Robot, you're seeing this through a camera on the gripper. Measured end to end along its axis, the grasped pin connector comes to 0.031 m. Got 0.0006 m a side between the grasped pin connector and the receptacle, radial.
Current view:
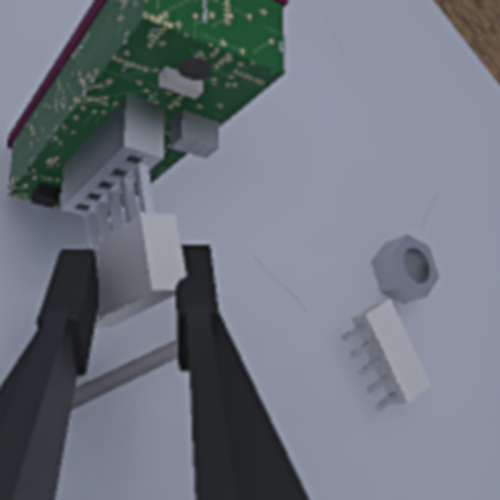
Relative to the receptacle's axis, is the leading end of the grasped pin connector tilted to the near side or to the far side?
Near side
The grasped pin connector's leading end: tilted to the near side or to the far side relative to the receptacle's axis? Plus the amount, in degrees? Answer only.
Near side, 4 degrees
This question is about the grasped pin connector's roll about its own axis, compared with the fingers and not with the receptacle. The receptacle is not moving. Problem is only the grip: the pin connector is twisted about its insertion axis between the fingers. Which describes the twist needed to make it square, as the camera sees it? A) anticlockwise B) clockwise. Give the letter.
A
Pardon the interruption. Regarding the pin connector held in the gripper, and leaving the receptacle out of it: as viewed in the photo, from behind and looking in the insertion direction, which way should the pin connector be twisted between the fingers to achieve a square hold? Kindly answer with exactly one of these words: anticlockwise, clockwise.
anticlockwise
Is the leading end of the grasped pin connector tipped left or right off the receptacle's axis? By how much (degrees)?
Left, 11 degrees
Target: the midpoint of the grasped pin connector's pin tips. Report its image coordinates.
(113, 192)
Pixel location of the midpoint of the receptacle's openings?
(107, 186)
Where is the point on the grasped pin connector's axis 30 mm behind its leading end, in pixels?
(130, 307)
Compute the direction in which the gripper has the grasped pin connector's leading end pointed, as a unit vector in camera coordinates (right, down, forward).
[-0.16, -0.97, 0.20]
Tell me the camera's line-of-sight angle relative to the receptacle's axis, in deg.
64 degrees
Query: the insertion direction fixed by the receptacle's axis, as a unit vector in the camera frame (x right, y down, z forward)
[0.02, -0.95, 0.30]
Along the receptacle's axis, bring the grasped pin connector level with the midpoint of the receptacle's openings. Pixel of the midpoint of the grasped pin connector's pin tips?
(113, 183)
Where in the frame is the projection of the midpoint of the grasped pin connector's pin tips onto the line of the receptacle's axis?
(106, 194)
